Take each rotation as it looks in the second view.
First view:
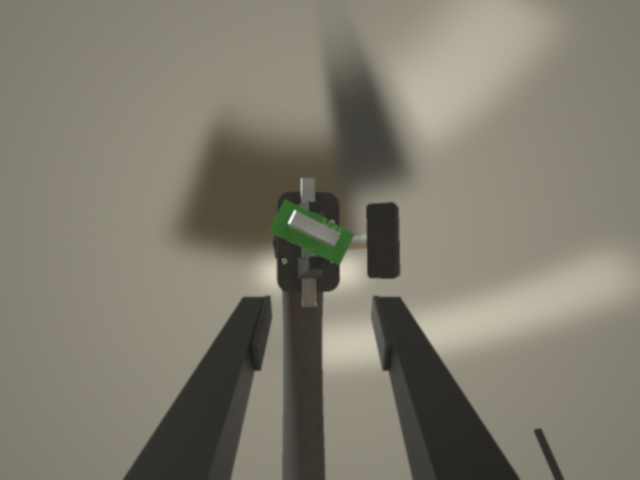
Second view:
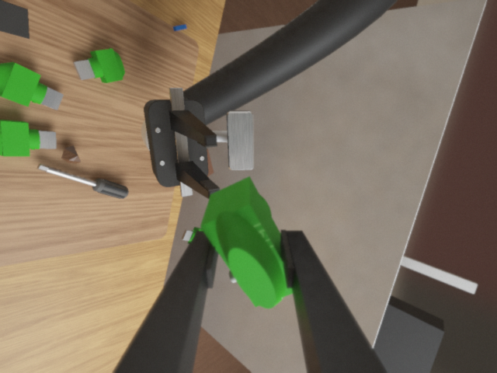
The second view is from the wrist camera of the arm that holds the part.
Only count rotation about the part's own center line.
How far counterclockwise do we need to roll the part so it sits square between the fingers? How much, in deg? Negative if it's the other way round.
-27

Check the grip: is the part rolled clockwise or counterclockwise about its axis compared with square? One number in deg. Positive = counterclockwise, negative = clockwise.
27

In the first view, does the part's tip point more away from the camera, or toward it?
toward
